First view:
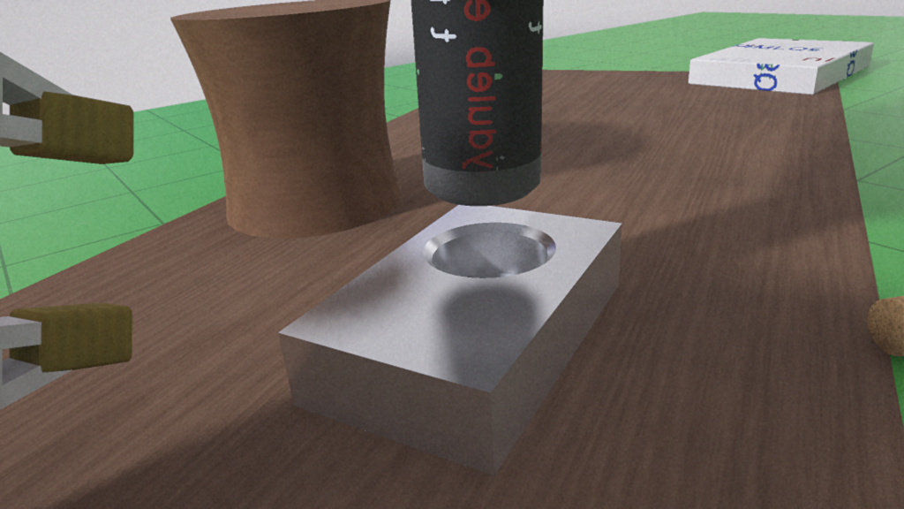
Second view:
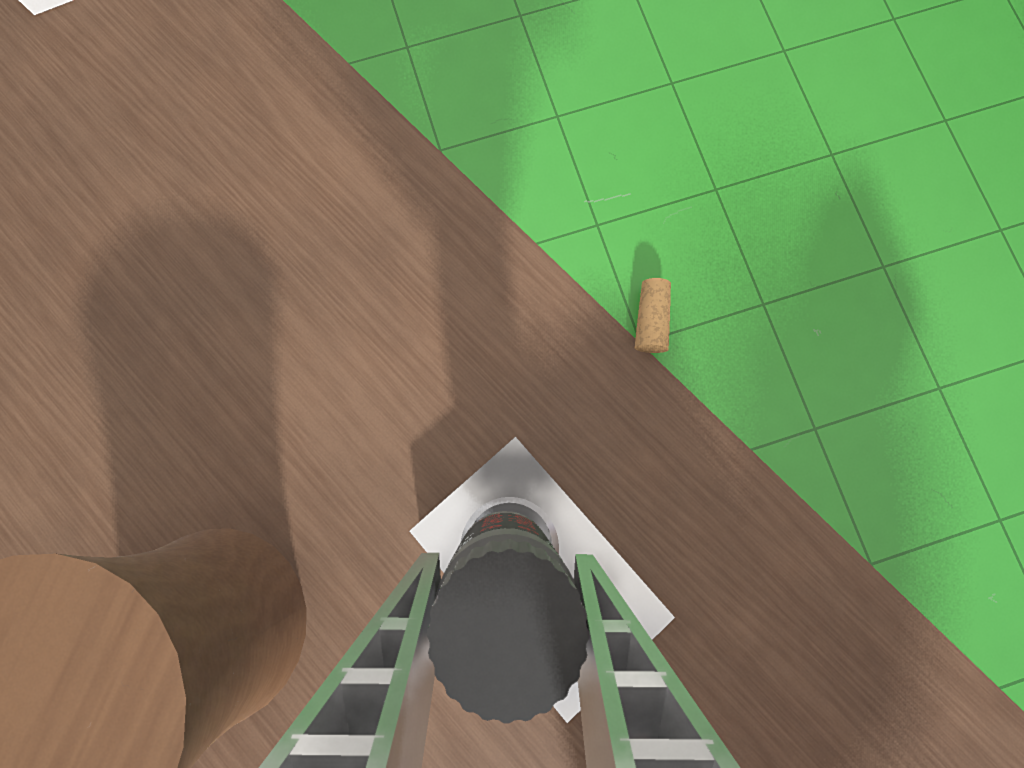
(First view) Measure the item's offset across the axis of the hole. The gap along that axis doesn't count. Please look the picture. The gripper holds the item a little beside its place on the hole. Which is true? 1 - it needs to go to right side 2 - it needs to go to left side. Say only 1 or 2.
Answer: 1
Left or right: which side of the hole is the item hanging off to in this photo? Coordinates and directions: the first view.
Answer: left
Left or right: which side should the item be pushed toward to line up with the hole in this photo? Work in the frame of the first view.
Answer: right
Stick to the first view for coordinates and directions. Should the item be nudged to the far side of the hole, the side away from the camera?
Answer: No
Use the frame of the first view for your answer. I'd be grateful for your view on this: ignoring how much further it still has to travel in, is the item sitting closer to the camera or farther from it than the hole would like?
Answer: farther
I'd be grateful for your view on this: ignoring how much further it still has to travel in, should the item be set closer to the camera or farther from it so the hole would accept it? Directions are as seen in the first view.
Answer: closer
